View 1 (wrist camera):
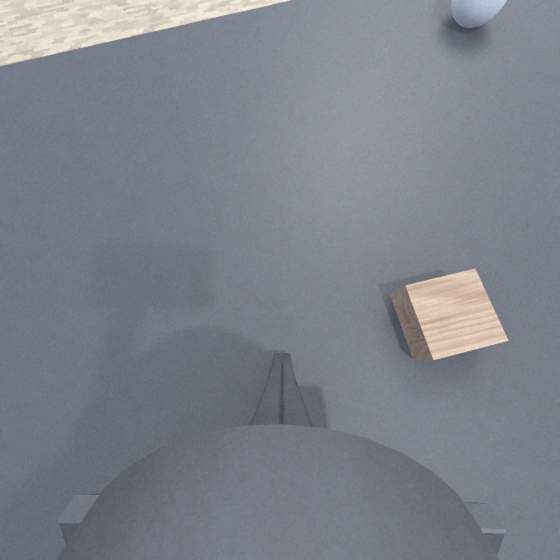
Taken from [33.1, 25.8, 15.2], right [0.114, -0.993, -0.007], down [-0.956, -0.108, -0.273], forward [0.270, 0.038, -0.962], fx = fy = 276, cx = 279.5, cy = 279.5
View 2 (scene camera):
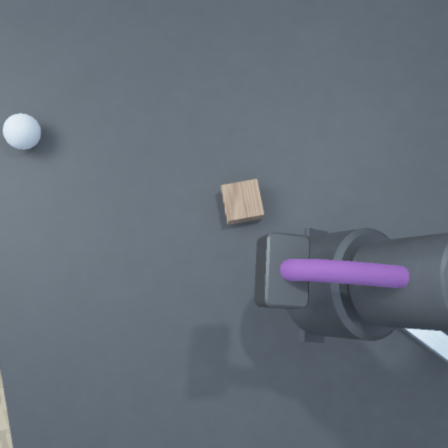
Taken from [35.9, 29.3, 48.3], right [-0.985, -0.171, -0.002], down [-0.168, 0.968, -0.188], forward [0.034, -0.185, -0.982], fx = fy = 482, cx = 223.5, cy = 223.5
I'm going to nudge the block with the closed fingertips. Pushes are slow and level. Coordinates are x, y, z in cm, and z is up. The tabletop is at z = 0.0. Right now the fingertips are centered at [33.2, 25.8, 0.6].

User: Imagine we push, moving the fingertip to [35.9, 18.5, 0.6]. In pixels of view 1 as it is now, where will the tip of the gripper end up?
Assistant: [426, 320]

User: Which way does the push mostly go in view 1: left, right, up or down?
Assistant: right

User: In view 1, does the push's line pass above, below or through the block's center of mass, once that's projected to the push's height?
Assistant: Through it

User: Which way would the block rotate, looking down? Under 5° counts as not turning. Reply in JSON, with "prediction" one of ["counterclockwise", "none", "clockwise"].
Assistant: {"prediction": "none"}
